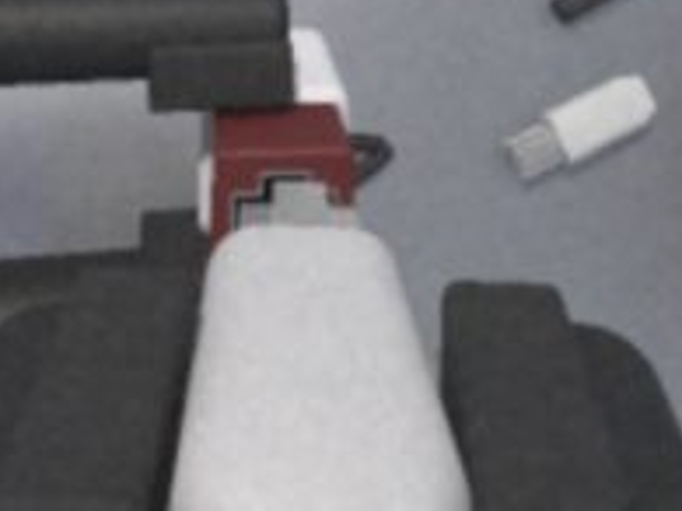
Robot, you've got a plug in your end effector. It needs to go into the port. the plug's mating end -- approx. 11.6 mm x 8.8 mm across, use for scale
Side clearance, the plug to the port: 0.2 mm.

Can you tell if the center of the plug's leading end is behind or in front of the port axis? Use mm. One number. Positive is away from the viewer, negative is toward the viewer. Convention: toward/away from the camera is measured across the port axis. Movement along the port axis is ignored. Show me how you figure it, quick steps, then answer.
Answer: Leading end at (296, 241), port at (283, 224)
Gap along the axis ≈ 19.0 mm
Pushed straight in, it lands at (282, 159)
Its miss has a component of 63.4 px toward the viewer
Scale that way ≈ 8.54 px/mm
Offset = 63.4 / 8.54 = 7.4 mm
Answer: -7.4

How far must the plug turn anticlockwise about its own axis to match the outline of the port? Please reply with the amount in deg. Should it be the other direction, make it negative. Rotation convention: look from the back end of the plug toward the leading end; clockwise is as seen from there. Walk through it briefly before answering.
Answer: Across its leading end, its midline runs from (239, 238) to (353, 243)
Matched to the port, that would run from (239, 241) to (353, 240)
So it's rolled about 2° clockwise
Answer: 2

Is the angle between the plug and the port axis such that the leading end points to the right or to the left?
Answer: Right

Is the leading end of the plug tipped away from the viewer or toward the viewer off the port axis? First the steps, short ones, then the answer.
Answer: If it were straight, the plug would be seen about 27° from end-on
It's seen about 19° from end-on
Its back end leans 27 - 19 = 8° toward the viewer, so its leading end points away from the viewer
Answer: Away

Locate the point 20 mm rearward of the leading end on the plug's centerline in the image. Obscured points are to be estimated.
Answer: (303, 336)

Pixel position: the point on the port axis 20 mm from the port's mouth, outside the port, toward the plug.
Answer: (299, 325)

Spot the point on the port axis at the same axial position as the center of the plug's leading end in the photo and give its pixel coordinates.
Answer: (298, 319)

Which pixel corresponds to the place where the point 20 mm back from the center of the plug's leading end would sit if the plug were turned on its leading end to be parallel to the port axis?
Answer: (319, 370)
